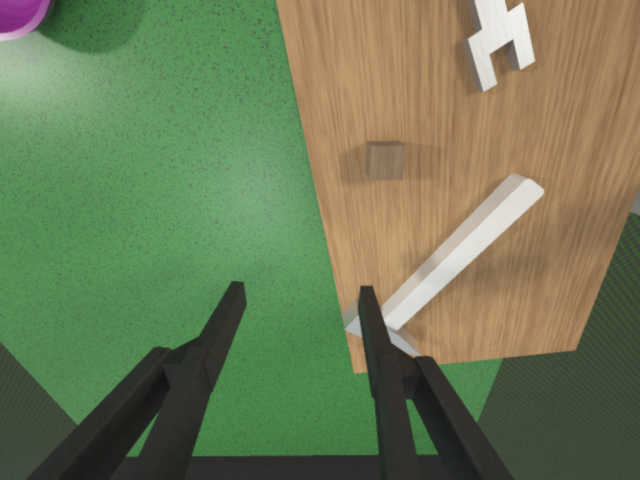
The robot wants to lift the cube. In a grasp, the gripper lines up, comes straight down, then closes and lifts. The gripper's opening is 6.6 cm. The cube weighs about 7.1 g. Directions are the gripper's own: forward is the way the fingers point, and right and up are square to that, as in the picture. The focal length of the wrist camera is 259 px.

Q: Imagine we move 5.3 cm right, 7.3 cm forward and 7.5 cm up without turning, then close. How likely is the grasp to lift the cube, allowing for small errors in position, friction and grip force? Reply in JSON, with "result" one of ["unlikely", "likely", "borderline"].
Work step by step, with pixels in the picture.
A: Open fingertips: [338, 142] and [434, 145]
Their height above the table: 1.0 cm
Way in: clear.
The fingers overlap it by 1.3 cm from their tips.
Width at the pads: 2.2 cm
Once gripped, the pads press on it head-on.
Weight: about 7.1 g
Center of mass: [384, 160], 0.8 cm horizontally from the middle of where it's gripped
The pads can hold that.
Answer: {"result": "likely"}

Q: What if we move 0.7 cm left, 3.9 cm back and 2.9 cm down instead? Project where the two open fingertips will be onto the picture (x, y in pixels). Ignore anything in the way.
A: [217, 387] and [348, 392]

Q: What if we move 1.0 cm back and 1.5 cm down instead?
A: [243, 325] and [358, 329]

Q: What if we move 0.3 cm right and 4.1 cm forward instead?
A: [265, 256] and [357, 259]

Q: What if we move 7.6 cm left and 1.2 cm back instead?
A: [99, 303] and [221, 307]

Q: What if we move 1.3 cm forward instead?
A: [251, 280] and [356, 283]

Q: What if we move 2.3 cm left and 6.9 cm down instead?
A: [224, 368] and [316, 372]

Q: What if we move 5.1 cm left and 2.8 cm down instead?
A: [170, 325] and [274, 329]
